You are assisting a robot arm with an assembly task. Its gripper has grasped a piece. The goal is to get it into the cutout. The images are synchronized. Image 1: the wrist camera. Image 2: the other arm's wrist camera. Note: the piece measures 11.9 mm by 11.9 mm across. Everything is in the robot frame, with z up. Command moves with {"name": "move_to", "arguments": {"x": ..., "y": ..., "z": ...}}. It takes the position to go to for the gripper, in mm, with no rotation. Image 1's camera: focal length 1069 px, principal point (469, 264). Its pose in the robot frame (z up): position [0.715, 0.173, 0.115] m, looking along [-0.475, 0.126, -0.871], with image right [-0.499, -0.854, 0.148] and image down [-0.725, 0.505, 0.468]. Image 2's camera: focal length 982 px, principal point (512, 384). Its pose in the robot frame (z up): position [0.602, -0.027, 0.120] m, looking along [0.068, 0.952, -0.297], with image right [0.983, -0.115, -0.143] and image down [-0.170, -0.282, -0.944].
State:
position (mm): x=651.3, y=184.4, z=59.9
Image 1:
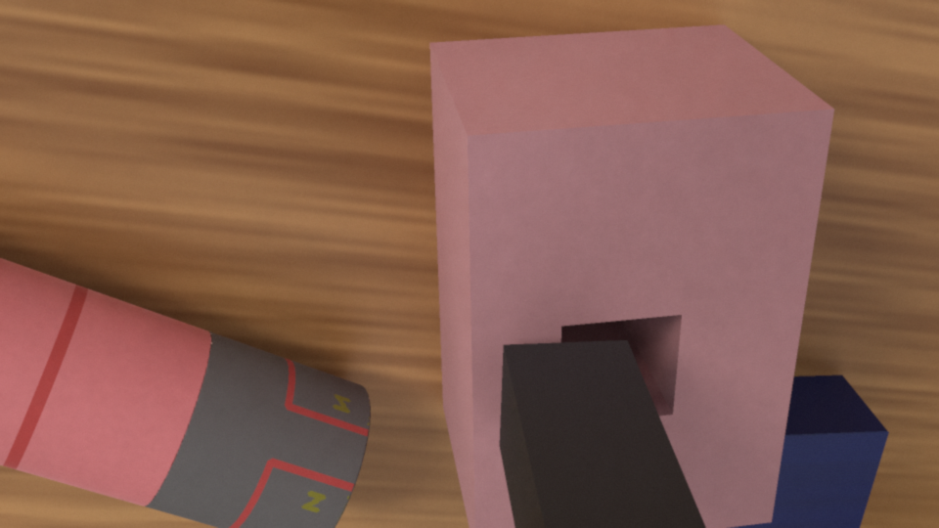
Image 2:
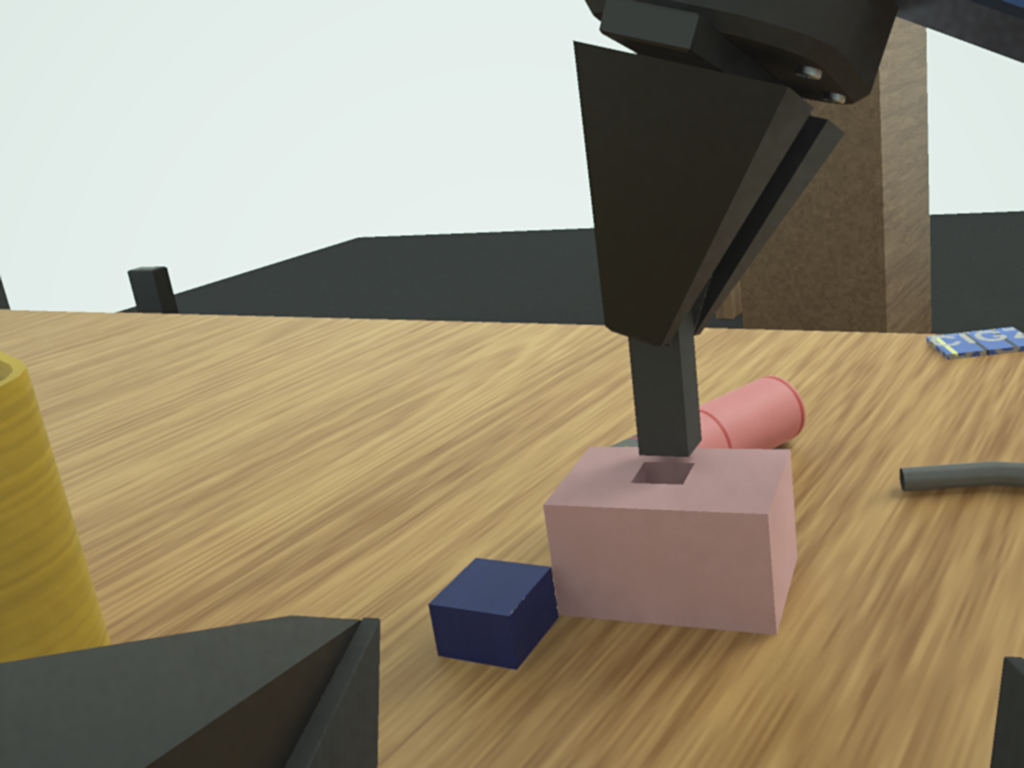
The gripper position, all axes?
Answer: x=651.3, y=184.4, z=59.9
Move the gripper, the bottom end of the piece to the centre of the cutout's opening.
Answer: {"name": "move_to", "arguments": {"x": 647.6, "y": 178.8, "z": 56.4}}
